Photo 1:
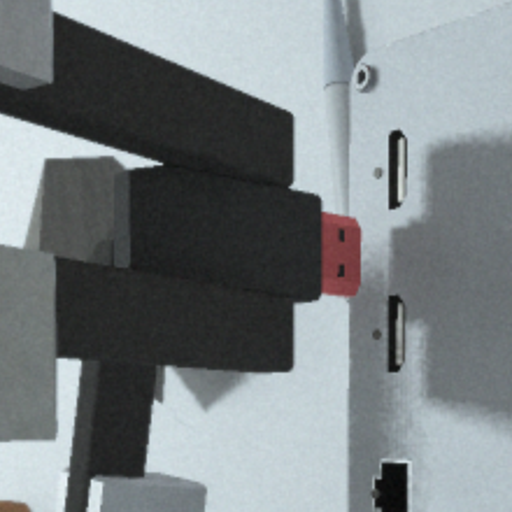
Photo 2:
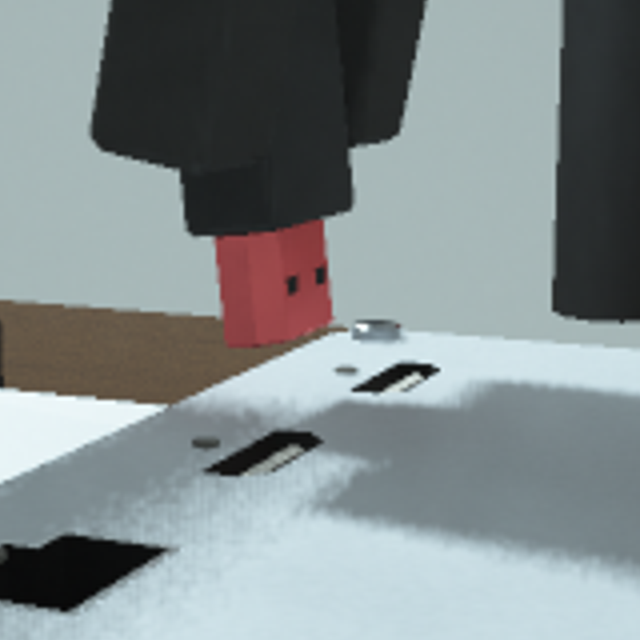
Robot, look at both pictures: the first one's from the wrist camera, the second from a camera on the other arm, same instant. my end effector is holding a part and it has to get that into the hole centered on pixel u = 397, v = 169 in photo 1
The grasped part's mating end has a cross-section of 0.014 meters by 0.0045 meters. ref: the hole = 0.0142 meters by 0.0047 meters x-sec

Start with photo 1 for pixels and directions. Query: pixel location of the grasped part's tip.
(355, 257)
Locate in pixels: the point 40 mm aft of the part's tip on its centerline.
(130, 221)
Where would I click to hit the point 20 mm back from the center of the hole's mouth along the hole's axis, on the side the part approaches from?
(308, 143)
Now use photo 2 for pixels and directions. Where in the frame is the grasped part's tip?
(286, 334)
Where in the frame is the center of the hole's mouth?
(400, 377)
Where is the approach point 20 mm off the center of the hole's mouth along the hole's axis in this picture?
(404, 154)
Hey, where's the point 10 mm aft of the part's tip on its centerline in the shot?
(273, 211)
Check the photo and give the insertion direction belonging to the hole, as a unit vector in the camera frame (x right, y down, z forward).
[-0.01, 0.99, 0.15]
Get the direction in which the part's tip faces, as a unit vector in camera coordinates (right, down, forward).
[0.11, 0.99, 0.09]
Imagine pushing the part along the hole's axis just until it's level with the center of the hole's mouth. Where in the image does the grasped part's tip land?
(285, 410)
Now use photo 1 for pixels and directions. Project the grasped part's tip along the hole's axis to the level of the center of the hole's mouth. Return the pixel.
(381, 262)
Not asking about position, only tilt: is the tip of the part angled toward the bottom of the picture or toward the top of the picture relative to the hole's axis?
Up
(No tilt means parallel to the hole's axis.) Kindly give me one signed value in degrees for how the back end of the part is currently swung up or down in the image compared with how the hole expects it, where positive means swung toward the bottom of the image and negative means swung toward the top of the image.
+1.6°
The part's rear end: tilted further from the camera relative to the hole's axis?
Yes
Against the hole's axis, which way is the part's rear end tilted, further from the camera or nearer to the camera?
Further
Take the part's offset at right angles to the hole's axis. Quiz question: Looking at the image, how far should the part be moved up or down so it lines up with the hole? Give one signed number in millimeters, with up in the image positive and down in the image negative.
+17.0 mm
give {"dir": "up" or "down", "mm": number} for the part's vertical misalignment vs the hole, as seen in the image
{"dir": "down", "mm": 17.0}
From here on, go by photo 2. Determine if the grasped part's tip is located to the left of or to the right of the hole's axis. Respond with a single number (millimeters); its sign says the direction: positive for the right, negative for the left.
-9.7
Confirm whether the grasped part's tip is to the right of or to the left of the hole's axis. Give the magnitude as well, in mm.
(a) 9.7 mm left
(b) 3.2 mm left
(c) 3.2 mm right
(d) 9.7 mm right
a
